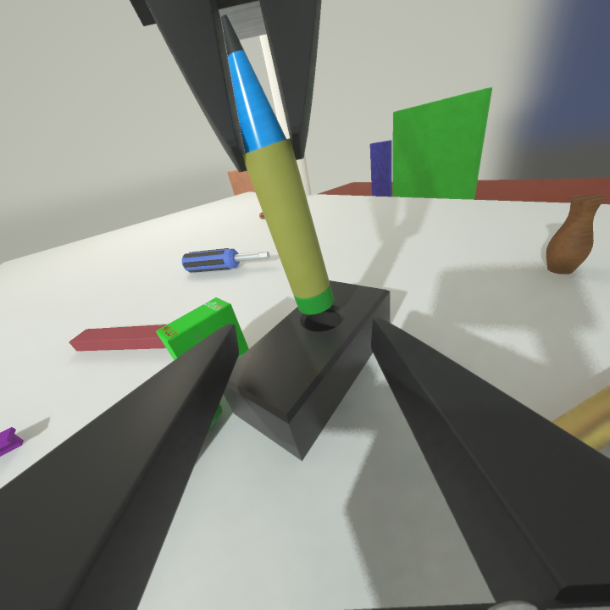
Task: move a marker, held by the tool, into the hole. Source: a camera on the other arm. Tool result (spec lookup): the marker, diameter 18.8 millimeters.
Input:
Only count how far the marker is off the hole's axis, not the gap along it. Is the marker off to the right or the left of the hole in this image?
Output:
The left
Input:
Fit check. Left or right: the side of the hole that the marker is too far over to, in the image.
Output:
Left
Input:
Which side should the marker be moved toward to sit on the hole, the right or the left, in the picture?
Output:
right
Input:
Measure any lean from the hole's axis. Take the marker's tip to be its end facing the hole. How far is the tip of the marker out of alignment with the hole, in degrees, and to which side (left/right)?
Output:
6 degrees, right
